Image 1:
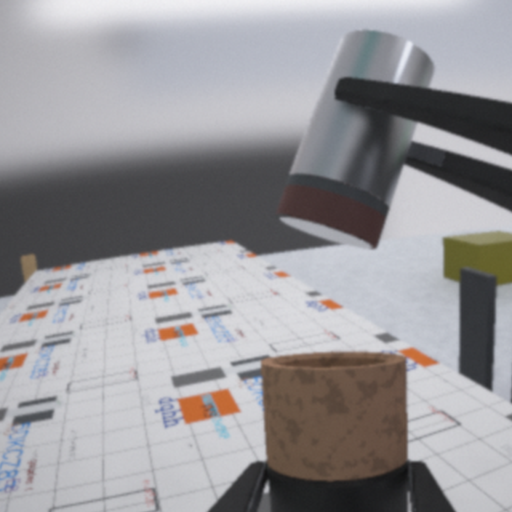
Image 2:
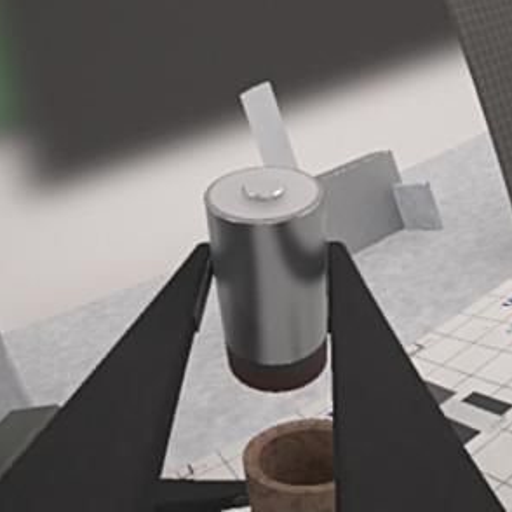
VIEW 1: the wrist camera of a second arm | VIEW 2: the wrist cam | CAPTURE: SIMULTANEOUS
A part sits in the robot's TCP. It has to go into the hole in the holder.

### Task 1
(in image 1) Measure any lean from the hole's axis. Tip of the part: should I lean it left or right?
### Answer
Right.

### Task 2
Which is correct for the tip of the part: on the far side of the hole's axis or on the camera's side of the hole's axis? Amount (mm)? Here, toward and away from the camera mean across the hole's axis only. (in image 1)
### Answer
6 mm to the camera's side

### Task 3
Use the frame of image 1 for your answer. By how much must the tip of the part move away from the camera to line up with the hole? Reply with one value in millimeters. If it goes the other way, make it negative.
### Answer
6

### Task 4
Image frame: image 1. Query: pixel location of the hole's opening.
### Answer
(333, 359)

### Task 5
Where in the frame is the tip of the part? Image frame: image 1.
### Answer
(325, 233)

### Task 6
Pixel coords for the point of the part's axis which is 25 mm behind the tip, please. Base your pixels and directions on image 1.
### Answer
(357, 139)

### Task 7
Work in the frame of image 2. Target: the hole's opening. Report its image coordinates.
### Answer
(308, 452)

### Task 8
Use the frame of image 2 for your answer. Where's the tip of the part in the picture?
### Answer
(277, 357)

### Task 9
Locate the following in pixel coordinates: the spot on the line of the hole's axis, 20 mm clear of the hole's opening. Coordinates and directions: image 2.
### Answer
(302, 393)

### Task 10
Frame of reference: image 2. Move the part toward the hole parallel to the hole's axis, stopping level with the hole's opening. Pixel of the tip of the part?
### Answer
(288, 452)

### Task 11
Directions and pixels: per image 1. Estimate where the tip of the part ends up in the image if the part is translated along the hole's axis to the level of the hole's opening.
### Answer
(328, 362)

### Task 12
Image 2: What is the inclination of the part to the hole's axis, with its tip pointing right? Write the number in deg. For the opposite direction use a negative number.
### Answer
0

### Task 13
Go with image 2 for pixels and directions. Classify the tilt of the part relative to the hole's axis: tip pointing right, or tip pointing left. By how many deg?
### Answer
0 degrees
